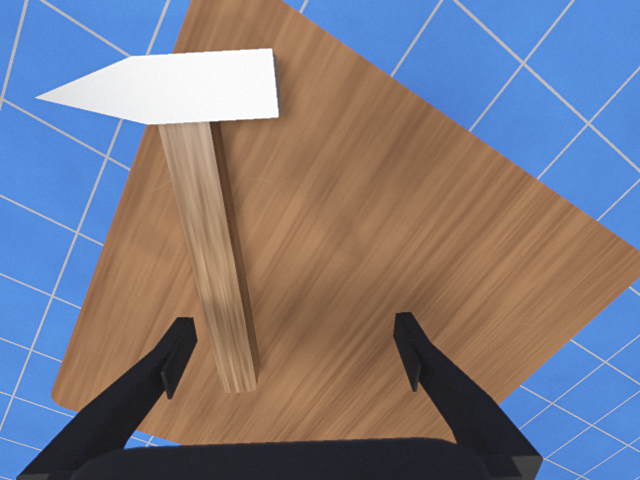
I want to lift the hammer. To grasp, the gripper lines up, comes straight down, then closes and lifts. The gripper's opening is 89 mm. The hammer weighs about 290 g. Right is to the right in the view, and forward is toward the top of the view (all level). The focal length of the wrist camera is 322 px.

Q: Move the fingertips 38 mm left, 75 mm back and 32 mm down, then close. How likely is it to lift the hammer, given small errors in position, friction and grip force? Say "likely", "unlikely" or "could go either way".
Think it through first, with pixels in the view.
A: Open fingertips: [168, 393] and [310, 389]
Their height above the table: 5 mm
Way in: clear.
Between the pads: nothing. They close 6 mm to the side of it.
Answer: unlikely

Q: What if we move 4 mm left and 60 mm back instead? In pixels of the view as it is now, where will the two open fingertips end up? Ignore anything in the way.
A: [206, 422] and [375, 416]

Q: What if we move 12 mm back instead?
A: [200, 350] and [391, 345]

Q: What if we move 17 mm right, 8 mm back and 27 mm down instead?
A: [246, 306] and [411, 303]

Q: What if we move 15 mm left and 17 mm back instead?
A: [169, 359] and [360, 354]
